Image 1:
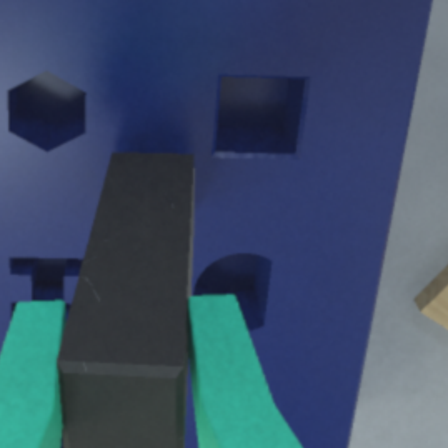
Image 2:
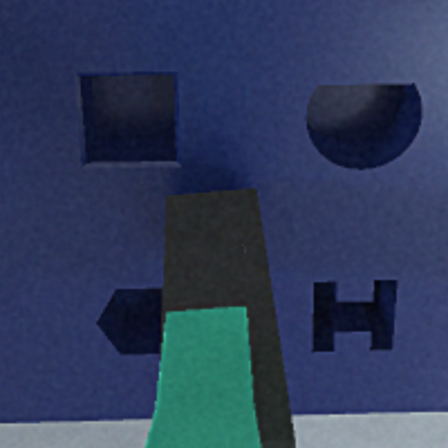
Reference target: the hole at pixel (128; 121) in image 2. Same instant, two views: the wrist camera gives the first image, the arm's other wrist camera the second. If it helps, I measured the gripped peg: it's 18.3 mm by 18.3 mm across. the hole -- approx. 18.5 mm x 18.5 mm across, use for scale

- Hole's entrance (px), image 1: [260, 118]
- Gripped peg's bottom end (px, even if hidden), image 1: [153, 186]
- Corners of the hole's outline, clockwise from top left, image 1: [221, 78], [306, 80], [296, 156], [215, 154]
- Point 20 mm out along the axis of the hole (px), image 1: [277, 160]
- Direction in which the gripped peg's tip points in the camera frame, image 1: [0.10, -0.37, 0.92]
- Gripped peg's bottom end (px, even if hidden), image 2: [215, 226]
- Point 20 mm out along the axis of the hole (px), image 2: [118, 159]
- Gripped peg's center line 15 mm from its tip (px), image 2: [217, 270]
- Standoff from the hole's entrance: 0.21 cm
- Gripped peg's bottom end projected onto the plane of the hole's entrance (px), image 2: [214, 221]
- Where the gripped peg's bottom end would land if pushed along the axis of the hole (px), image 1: [153, 181]
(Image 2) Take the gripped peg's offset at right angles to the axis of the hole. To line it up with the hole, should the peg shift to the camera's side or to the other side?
the camera's side
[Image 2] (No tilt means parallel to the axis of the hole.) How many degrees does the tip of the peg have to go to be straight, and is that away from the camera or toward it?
6°, away from the camera
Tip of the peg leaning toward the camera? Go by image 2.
Yes
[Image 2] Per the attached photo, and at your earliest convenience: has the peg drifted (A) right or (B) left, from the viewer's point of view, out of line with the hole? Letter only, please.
A
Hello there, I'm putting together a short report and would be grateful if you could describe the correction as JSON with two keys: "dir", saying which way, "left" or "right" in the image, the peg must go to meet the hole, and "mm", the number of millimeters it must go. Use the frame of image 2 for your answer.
{"dir": "left", "mm": 19.4}
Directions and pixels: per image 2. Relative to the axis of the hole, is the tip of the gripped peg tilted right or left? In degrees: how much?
2° left
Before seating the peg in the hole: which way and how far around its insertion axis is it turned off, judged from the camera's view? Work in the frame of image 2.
counterclockwise 4°
